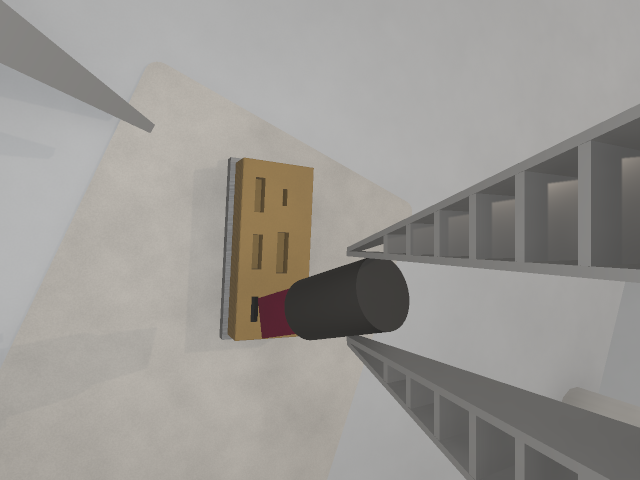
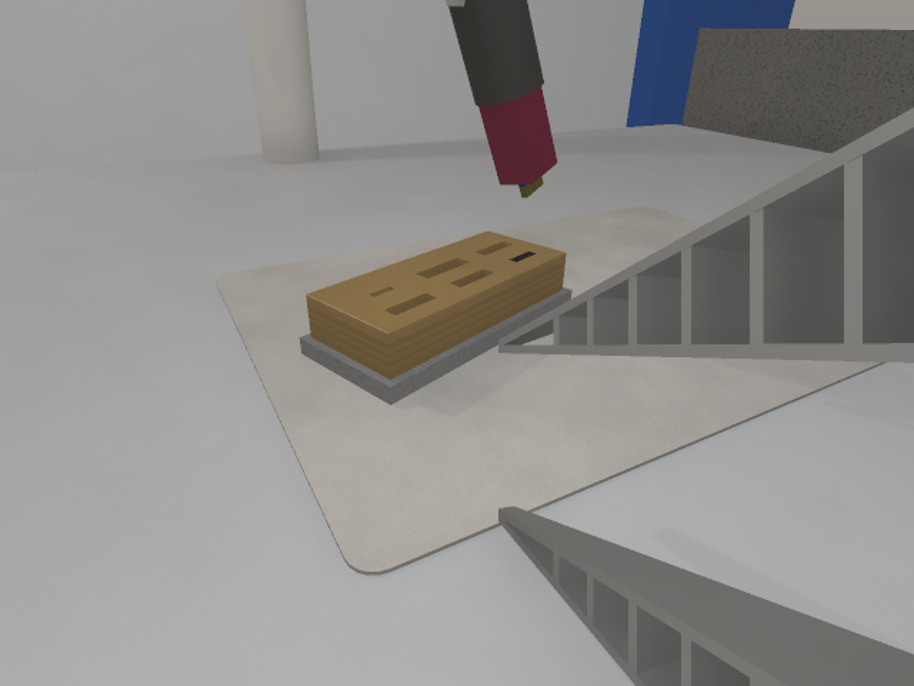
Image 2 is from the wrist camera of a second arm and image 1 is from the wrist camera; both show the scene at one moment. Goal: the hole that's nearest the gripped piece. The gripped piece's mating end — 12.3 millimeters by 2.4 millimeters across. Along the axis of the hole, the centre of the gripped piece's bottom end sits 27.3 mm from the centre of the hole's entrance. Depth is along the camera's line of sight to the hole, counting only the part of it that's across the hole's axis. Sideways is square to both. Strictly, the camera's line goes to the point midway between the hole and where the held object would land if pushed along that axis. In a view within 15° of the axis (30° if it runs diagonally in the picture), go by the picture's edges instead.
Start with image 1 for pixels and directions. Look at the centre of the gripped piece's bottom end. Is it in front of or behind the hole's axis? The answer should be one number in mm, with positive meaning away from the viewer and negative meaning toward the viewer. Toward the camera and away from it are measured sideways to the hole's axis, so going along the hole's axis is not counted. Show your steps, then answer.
Image 1: leading end at (266, 318), hole at (254, 309)
Image 2: leading end at (532, 191), hole at (523, 256)
Let g be the gap along the axis, d the offset away from image 1's camera, and s the offset downward in image 1
s ≈ 1.2 mm
In image 1 it looks 7.2 mm out along the axis: 0.34 g + 0.94 d - 0.01 s = 7.2
In image 2 it looks 25.2 mm out along the axis: 0.94 g + 0.3 d + 0.15 s = 25.2
Solving: g = 27.3 mm, d = -2.2 mm
=> -2.2
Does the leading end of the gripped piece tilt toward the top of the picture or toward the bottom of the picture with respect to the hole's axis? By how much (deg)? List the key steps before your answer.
Leading end at (266, 318)
50 mm back along its center line: (328, 304)
If it were straight, that would be at (310, 342)
The difference has a component of 42.1 px toward the top of the picture
At about 2.66 px/mm, that's 42.1 / 2.66 = 15.8 mm
Its rear end leans asin(15.8 / 50) = 18° that way, so its leading end points toward the bottom of the picture
=> down, 18 degrees
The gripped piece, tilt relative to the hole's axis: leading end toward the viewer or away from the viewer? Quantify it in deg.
toward, 1 degree
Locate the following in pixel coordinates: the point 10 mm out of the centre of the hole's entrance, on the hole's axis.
(260, 312)
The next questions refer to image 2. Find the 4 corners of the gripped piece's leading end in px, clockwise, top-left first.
(522, 197), (538, 184), (543, 184), (527, 197)
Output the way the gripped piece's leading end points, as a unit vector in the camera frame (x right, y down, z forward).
[0.29, 0.79, 0.54]
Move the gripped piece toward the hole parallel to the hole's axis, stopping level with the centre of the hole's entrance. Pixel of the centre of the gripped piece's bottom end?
(528, 258)
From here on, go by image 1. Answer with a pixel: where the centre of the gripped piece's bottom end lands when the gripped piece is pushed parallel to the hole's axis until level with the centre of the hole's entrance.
(250, 309)
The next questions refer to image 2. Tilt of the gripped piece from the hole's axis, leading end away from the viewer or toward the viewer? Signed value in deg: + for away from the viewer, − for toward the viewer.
+8
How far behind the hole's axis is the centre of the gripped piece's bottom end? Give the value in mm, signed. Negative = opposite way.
-1.5
